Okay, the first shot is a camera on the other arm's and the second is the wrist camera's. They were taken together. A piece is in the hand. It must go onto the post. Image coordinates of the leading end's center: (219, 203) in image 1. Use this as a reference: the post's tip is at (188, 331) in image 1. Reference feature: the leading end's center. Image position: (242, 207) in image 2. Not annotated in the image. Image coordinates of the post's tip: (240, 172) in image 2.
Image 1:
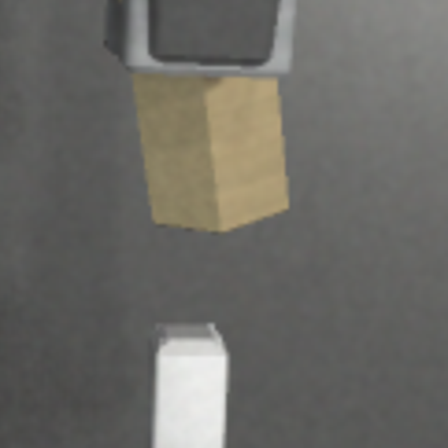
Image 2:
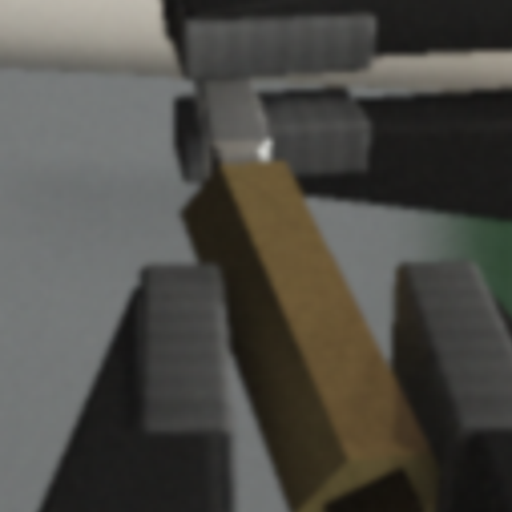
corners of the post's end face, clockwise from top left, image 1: (156, 322), (214, 322), (222, 341), (161, 341)
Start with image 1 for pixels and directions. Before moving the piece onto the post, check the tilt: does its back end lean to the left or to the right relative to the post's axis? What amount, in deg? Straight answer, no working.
left, 8 degrees
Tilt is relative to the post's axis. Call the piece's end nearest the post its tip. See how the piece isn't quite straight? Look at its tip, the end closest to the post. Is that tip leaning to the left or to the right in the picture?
Right
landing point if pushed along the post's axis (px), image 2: (231, 152)
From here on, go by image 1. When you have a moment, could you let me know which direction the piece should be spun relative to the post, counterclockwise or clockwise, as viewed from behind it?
Clockwise
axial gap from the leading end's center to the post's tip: 11.5 mm
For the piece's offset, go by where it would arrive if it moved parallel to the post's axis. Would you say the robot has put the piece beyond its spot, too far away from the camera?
Yes
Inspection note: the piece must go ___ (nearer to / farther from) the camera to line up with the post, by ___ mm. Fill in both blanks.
Nearer to, 1.3 mm
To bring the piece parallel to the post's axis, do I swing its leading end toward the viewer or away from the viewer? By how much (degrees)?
toward, 12 degrees
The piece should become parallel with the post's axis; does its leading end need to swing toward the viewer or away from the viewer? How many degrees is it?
toward, 12 degrees
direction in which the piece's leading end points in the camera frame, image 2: [-0.23, -0.50, 0.84]
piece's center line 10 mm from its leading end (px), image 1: (207, 94)
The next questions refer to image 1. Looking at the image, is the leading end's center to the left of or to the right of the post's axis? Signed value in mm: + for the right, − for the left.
2.3
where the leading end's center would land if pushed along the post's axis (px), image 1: (214, 328)
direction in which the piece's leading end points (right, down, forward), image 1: [0.17, 0.90, 0.41]
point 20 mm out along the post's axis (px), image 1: (196, 107)
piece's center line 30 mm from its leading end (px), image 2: (348, 450)
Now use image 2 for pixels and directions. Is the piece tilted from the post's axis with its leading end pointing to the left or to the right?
left
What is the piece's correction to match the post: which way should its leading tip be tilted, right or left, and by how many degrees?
Right, 8 degrees
